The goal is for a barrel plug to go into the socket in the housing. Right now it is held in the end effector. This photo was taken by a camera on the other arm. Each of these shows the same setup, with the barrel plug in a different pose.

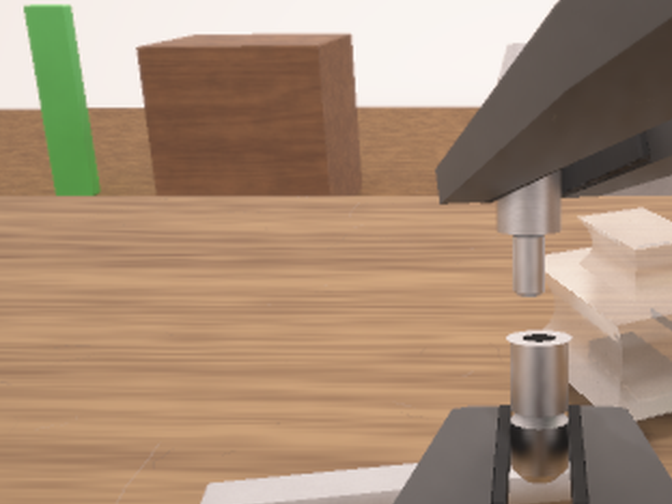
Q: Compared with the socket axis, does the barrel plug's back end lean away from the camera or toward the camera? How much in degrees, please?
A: 0°
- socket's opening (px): (539, 338)

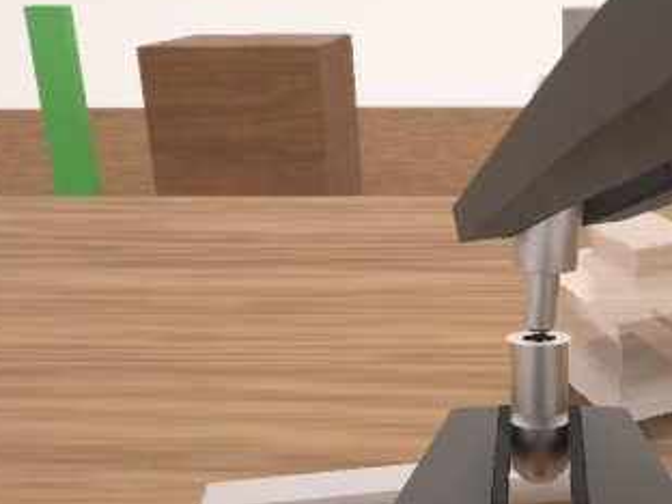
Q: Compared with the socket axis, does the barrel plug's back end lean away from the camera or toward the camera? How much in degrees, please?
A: toward, 3°
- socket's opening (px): (539, 338)

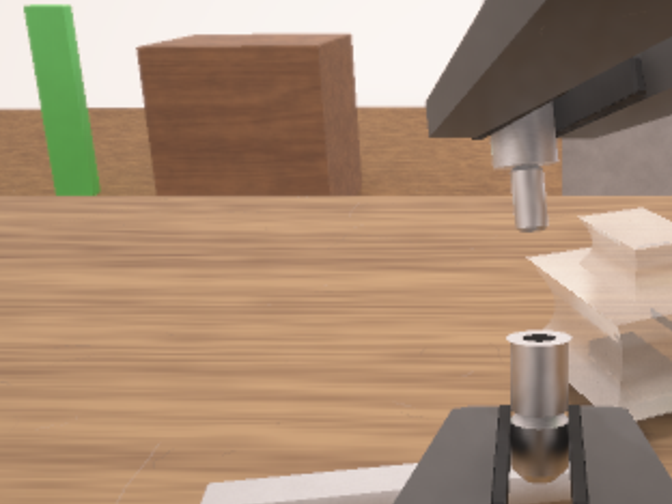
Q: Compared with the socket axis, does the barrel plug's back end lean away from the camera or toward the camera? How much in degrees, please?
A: away, 5°
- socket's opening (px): (539, 338)

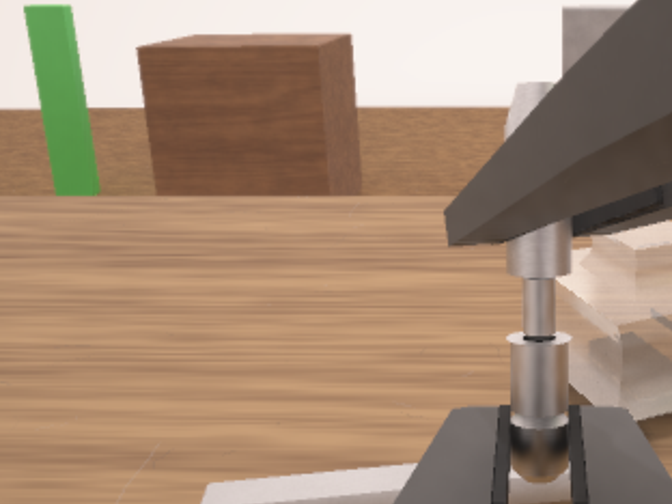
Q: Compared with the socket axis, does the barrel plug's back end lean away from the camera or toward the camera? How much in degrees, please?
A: 0°
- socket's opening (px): (539, 338)
